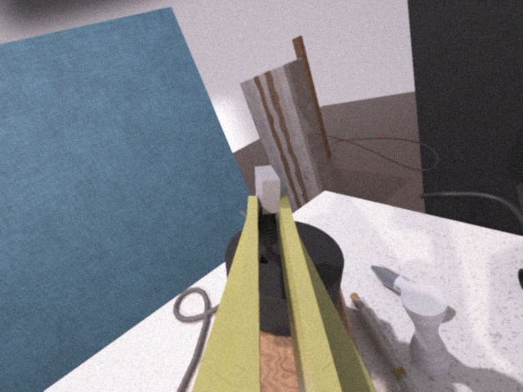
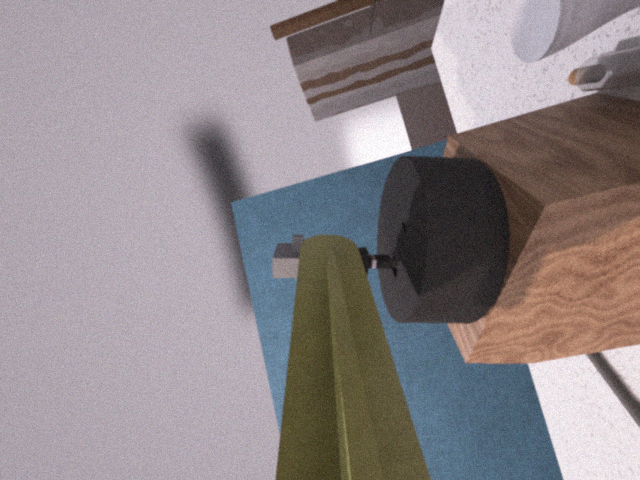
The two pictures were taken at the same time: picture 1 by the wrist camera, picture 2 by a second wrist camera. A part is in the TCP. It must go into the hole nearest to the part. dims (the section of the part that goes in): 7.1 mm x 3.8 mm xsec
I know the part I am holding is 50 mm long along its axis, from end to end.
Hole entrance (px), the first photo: x=264, y=258
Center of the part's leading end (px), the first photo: x=267, y=252
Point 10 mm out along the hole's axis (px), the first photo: x=264, y=244
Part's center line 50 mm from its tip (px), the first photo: x=266, y=173
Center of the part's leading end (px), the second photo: x=390, y=261
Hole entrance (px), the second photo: x=394, y=269
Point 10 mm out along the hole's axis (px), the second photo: x=371, y=269
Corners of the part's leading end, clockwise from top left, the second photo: x=388, y=254, x=392, y=260, x=391, y=268, x=387, y=262
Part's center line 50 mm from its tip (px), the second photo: x=276, y=259
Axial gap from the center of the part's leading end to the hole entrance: 1.4 mm
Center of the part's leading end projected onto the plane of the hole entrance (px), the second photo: x=393, y=261
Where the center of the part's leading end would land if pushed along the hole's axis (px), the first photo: x=267, y=254
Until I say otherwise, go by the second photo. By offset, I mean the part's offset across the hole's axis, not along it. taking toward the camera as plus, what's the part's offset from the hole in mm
-1.9 mm
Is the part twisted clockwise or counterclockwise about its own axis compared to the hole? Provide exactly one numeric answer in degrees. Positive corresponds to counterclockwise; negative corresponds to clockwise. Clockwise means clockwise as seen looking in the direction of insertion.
16
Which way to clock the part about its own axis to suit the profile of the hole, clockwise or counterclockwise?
Clockwise
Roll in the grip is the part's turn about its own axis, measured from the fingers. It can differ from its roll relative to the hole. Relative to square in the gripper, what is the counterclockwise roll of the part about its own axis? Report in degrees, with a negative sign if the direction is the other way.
10
